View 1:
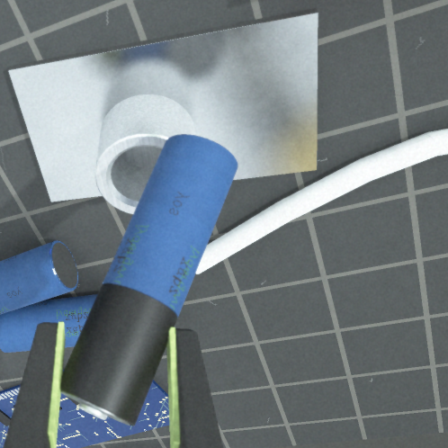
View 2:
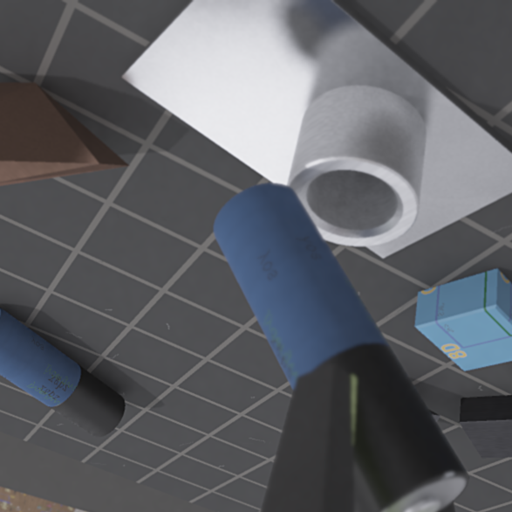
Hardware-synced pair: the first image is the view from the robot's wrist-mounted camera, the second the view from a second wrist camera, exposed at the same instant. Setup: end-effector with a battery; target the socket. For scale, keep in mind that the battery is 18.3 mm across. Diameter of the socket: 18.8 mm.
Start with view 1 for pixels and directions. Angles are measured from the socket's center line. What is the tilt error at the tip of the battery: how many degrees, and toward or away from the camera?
27° toward the camera
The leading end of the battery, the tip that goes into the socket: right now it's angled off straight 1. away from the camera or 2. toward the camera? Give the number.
2
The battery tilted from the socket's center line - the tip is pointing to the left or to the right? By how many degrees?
Right, 22°
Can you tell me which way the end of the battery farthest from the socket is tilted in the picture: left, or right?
Left
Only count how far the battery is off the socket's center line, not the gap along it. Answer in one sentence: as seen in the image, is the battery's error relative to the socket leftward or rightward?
Its error is rightward.
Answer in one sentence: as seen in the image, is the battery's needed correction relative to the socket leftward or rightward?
Its needed correction is leftward.
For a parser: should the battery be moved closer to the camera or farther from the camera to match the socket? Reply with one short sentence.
It should be moved farther from the camera.
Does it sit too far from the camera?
No.
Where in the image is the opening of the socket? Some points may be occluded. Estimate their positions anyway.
(145, 177)
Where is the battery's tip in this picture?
(201, 154)
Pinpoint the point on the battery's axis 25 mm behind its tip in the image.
(163, 244)
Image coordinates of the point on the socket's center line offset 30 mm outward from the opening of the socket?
(143, 255)
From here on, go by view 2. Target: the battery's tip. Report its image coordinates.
(255, 215)
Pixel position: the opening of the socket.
(350, 205)
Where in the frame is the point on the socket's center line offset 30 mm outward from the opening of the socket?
(329, 329)
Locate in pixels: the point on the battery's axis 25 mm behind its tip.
(309, 310)
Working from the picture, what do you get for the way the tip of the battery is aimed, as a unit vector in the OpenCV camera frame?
[-0.40, -0.73, 0.56]
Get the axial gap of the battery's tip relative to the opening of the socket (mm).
7.4 mm
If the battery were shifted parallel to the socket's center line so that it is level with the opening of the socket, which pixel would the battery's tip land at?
(262, 187)
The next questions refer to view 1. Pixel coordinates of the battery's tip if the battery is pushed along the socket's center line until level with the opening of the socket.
(199, 138)
